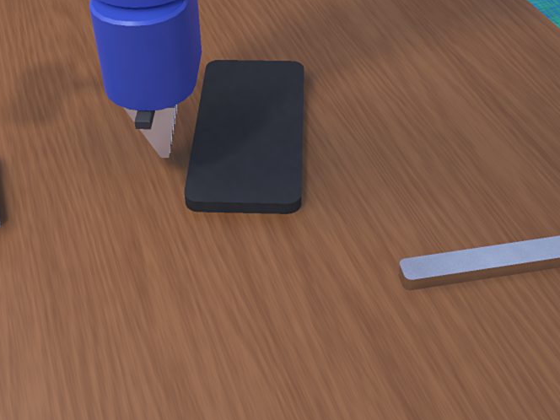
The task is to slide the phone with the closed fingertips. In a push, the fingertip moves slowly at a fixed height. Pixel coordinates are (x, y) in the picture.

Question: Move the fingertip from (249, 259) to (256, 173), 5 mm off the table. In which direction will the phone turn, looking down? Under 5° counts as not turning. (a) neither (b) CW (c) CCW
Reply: a
